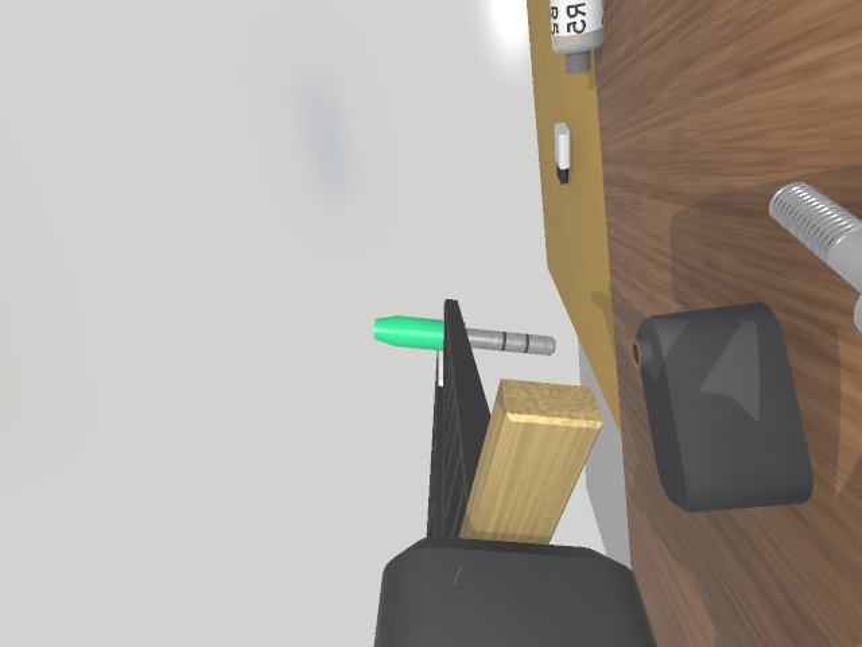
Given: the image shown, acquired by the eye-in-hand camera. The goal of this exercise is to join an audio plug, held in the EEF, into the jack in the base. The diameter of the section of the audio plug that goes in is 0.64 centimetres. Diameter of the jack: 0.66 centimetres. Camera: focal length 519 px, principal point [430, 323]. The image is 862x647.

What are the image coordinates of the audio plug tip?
[553, 346]
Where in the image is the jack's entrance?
[635, 353]
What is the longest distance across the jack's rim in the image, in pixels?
20 px
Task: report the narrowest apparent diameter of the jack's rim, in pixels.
5 px
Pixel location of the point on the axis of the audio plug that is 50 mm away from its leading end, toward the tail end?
[401, 331]
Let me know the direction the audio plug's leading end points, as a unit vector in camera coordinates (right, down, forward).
[0.99, 0.10, 0.06]
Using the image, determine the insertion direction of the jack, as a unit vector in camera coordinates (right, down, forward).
[0.98, -0.13, -0.12]
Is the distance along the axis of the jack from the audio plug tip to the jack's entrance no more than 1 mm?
No
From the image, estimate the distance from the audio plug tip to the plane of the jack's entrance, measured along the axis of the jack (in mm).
27 mm
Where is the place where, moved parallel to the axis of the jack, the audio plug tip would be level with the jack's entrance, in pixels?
[638, 335]
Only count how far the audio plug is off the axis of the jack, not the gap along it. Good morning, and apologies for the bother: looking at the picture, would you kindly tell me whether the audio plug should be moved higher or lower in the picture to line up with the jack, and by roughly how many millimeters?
Lower, by 6 mm
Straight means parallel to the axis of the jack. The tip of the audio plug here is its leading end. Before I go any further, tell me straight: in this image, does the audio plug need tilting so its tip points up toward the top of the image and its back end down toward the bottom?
Yes
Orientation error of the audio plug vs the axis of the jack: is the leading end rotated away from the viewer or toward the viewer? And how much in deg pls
Away, 12 deg
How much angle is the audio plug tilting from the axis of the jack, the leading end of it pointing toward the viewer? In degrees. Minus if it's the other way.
-12
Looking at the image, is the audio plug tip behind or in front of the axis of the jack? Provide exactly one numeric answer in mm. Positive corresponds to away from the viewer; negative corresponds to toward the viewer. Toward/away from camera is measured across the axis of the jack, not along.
-6
